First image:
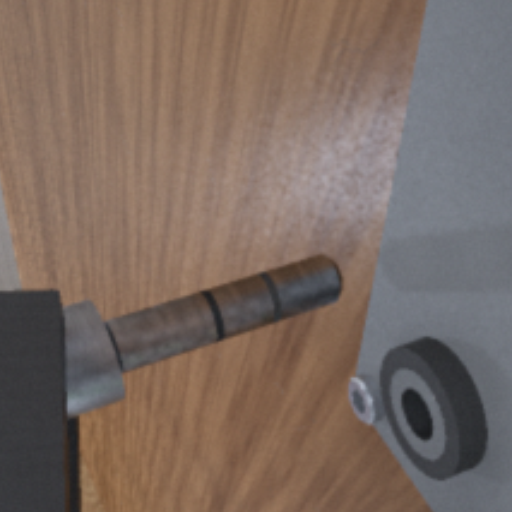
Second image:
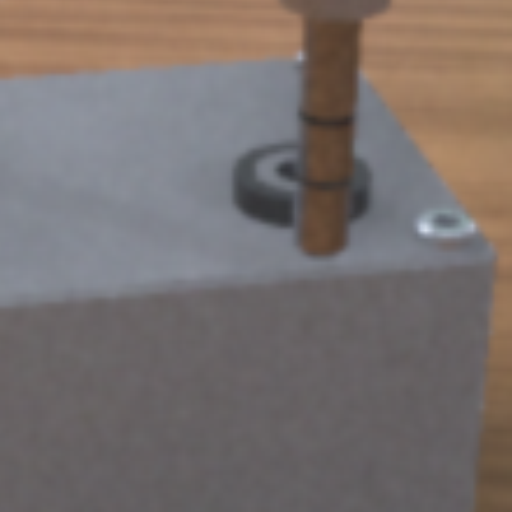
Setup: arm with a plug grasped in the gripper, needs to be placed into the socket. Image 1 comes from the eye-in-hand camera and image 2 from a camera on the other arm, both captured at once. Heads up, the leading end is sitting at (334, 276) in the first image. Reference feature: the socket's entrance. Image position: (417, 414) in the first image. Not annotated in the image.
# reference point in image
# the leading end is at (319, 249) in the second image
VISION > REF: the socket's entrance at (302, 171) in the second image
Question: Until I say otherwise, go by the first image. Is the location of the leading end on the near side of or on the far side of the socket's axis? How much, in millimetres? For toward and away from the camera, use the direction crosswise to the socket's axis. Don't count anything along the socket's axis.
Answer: 8.8 mm to the far side
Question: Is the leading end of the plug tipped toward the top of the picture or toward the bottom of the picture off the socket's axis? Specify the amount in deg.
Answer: 0 degrees
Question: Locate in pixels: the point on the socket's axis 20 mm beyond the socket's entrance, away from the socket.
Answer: (263, 475)
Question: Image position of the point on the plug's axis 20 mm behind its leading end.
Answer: (186, 324)
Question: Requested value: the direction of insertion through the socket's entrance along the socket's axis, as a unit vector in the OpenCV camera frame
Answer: [0.89, -0.33, 0.31]
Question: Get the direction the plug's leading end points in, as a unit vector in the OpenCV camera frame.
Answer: [0.89, -0.33, 0.31]
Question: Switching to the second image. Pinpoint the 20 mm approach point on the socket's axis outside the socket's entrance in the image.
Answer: (310, 14)
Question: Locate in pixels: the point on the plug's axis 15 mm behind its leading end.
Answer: (326, 128)
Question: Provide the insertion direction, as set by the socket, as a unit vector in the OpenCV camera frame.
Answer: [-0.02, 0.87, 0.49]
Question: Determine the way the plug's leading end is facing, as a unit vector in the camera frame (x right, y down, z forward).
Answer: [-0.02, 0.87, 0.49]
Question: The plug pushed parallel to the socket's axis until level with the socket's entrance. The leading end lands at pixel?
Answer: (319, 251)
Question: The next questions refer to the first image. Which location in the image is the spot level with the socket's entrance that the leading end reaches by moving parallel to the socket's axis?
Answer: (335, 276)
